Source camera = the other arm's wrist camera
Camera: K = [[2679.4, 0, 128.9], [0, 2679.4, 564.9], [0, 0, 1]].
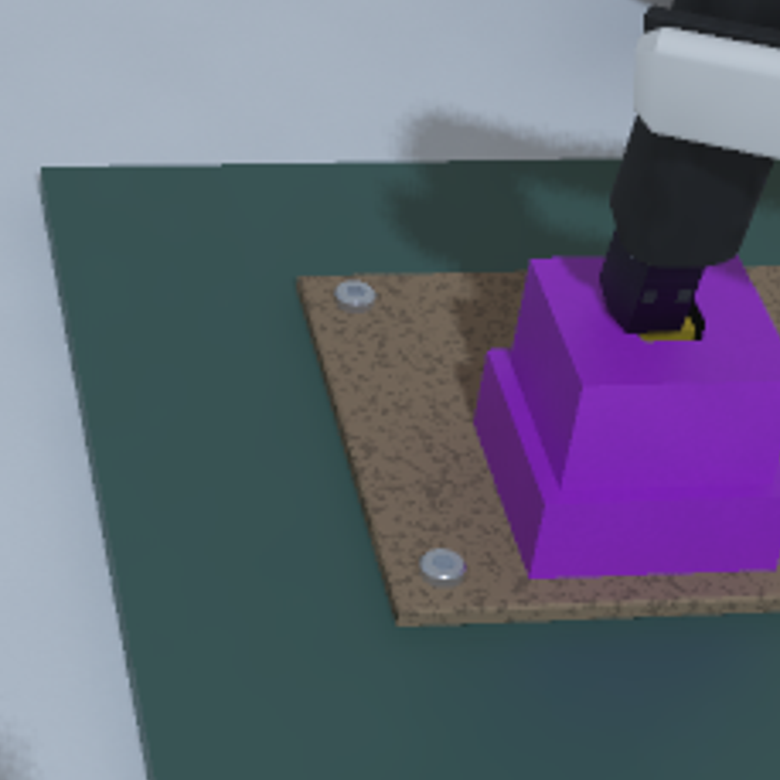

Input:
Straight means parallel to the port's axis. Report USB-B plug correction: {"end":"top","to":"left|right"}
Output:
{"end":"top","to":"left"}

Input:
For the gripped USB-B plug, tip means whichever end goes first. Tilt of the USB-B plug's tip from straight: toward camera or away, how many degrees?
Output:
Away, 13°

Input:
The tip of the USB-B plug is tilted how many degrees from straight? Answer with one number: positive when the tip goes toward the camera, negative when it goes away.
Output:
-13°

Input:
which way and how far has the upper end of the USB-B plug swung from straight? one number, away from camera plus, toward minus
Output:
-13°

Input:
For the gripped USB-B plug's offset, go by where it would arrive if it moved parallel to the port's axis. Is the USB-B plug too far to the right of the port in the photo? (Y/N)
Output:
N
